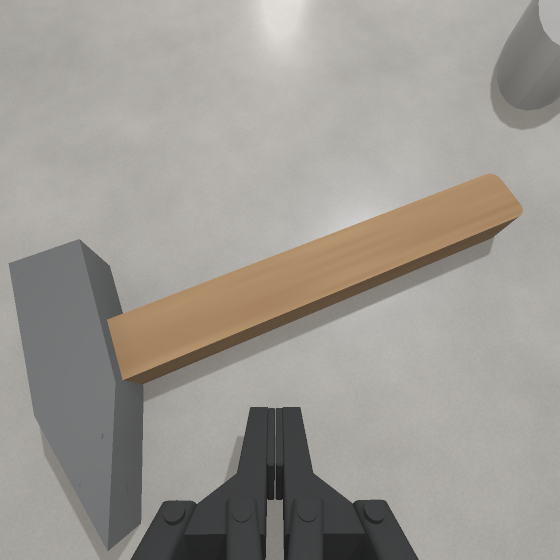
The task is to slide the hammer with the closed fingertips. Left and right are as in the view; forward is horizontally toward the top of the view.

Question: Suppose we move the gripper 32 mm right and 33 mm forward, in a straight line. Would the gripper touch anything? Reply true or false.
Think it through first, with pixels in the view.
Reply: Path of the gripper's tip: (275, 424) to (364, 323)
Height above the table: 11 mm to 11 mm
Nothing is in the way.
Answer: false

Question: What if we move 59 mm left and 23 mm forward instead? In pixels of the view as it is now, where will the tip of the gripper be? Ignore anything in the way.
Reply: (101, 351)
